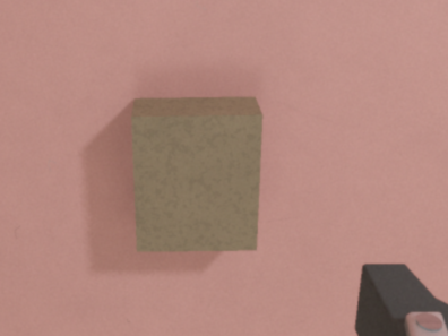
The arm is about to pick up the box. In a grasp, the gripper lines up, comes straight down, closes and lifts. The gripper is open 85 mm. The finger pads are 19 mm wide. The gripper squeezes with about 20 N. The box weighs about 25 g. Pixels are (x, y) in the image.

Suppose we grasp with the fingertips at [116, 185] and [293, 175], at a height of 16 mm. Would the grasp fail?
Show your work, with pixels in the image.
Way in: clear.
The fingers overlap it by 8 mm from their tips.
Width at the pads: 58 mm
Once gripped, the pads press on it head-on.
Weight: about 25 g
Center of mass: [195, 174], 1 mm horizontally from the middle of where it's gripped
The pads can hold that.
Answer: No
